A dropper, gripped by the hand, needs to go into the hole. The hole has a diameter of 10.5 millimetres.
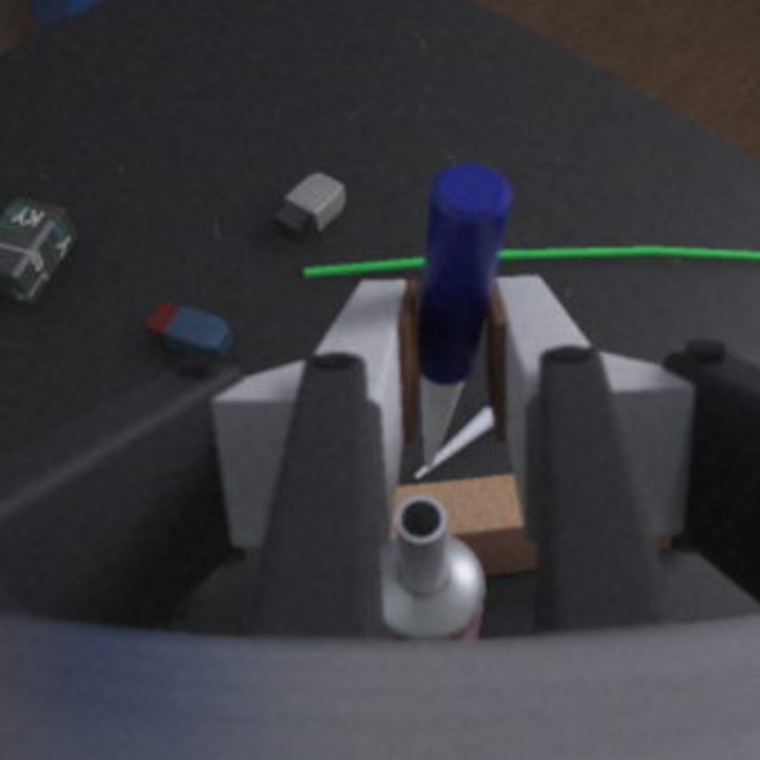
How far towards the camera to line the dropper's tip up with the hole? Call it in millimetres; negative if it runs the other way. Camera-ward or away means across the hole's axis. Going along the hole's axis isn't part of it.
0.6
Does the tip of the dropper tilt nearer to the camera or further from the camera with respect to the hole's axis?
further
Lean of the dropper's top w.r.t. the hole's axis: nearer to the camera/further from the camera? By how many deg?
2° nearer
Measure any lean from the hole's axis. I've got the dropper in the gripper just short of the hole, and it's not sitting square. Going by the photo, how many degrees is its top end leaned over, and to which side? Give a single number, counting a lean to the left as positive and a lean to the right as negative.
-4°
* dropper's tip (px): (428, 464)
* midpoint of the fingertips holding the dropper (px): (451, 330)
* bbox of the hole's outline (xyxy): [400, 500, 441, 537]
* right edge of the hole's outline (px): (441, 518)
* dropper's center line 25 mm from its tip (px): (436, 414)
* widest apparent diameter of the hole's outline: 40 px
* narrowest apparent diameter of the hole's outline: 37 px
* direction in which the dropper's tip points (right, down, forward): [-0.09, 0.62, 0.78]
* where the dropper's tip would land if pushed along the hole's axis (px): (430, 516)
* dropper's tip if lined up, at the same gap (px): (418, 467)
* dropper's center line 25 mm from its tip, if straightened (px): (427, 410)
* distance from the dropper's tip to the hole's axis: 2.5 mm
